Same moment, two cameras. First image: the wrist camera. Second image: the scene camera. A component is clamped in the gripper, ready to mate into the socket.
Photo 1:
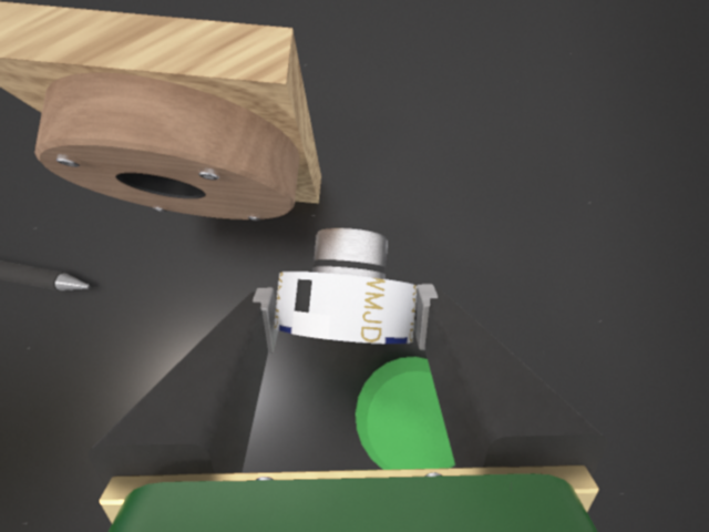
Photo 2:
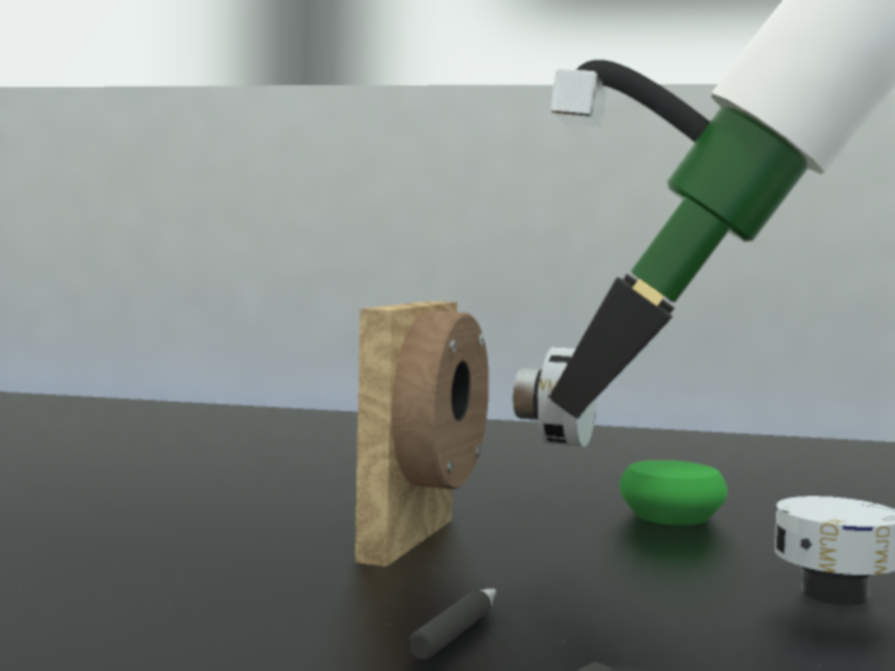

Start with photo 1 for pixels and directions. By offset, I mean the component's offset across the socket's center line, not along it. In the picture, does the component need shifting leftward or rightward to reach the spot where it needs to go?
It needs shifting leftward.
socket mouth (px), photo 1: (162, 187)
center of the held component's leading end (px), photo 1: (352, 235)
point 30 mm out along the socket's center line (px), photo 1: (151, 265)
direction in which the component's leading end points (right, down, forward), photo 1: [0.10, -0.99, 0.10]
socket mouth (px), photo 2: (461, 390)
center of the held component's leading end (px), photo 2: (519, 393)
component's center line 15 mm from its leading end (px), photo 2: (545, 395)
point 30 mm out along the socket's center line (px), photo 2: (518, 395)
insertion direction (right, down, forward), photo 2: [-0.94, -0.05, 0.33]
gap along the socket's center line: 10 mm
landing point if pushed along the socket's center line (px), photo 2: (502, 392)
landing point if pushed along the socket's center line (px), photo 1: (354, 211)
